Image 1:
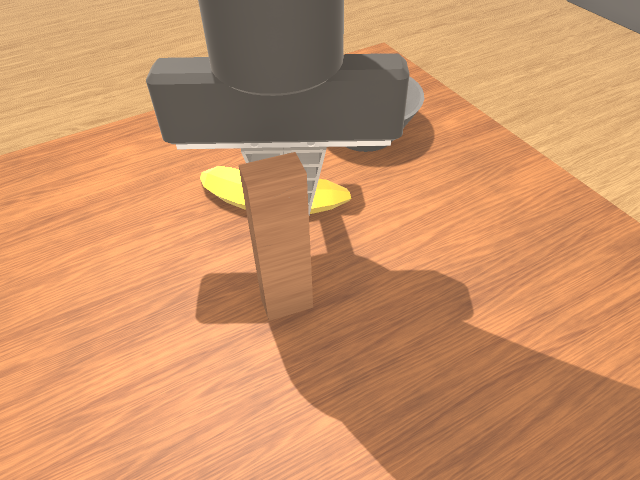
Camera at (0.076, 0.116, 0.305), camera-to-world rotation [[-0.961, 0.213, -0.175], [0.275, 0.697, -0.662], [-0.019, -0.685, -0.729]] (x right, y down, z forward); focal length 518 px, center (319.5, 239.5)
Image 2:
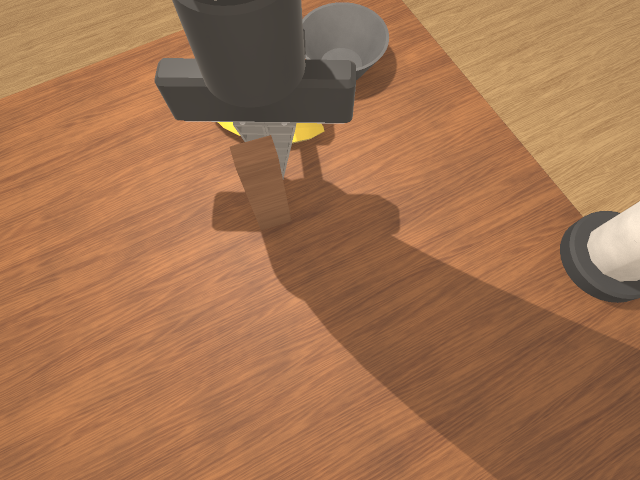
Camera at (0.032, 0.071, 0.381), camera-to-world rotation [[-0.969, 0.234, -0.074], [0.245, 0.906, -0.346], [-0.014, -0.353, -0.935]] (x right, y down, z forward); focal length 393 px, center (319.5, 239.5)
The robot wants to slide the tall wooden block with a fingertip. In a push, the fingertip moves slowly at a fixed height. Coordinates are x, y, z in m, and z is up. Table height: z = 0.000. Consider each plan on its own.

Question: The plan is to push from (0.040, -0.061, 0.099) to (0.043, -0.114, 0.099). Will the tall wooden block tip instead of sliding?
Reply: Yes

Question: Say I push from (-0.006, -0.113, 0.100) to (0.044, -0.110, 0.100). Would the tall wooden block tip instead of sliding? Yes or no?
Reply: Yes
